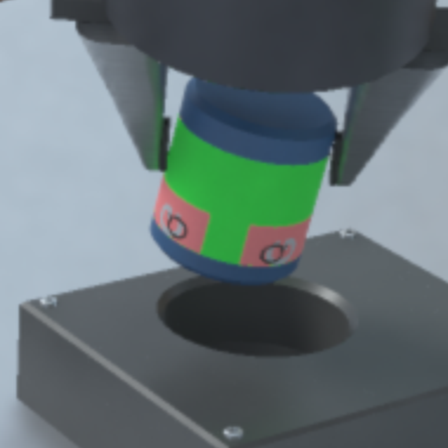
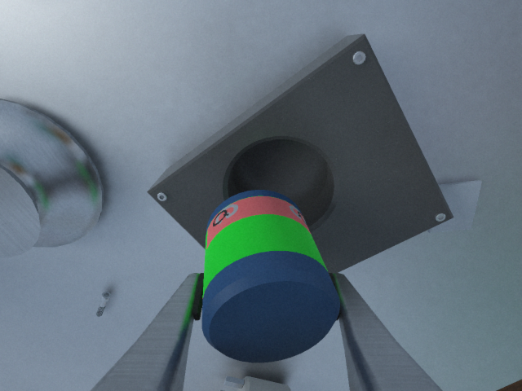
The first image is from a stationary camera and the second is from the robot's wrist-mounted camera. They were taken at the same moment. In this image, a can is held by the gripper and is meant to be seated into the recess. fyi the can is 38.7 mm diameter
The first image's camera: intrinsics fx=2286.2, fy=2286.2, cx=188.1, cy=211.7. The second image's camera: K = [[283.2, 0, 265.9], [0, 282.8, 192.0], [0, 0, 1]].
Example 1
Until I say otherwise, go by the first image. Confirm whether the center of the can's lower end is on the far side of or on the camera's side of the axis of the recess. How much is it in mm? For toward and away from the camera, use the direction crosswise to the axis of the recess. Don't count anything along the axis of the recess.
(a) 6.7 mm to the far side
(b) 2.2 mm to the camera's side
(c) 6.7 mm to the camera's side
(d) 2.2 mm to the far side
c

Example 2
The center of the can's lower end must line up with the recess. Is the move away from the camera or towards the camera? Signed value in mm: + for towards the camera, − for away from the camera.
-6.7

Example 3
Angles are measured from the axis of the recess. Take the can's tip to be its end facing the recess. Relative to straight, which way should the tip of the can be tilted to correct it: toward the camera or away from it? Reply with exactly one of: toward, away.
toward

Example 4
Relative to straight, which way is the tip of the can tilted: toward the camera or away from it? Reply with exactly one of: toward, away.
away

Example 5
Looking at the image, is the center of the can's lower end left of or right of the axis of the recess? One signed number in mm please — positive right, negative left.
-10.0
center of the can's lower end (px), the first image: [222, 250]
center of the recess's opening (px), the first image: [257, 312]
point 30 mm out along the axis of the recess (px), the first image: [265, 205]
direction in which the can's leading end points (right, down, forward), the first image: [-0.23, 0.88, 0.42]
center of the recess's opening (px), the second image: [280, 192]
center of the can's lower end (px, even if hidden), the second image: [255, 229]
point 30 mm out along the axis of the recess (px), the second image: [282, 231]
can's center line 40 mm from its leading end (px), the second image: [272, 316]
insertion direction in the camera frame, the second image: [0.02, -0.46, 0.89]
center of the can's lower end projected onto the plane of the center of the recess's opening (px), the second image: [258, 204]
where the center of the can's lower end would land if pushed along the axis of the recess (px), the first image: [217, 320]
